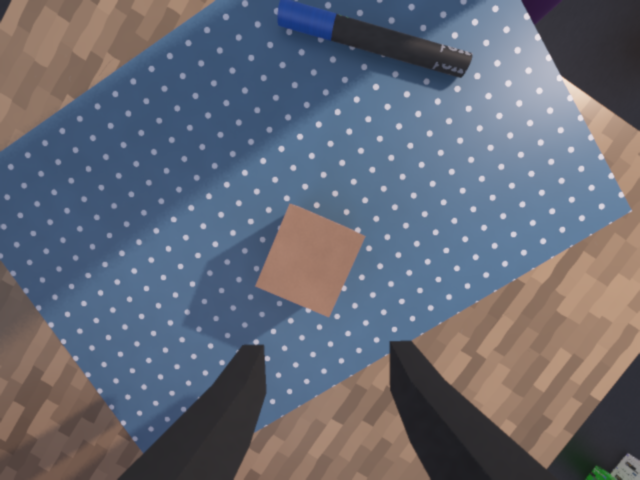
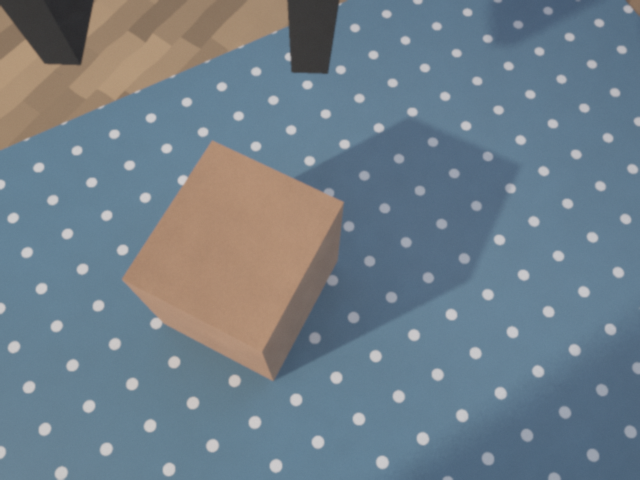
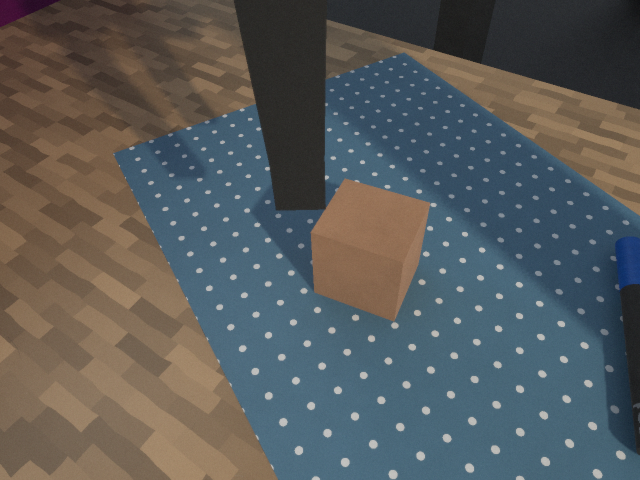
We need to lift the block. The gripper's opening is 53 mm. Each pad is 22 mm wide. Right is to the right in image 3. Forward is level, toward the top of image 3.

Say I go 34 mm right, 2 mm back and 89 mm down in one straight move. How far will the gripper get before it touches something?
About 57 mm
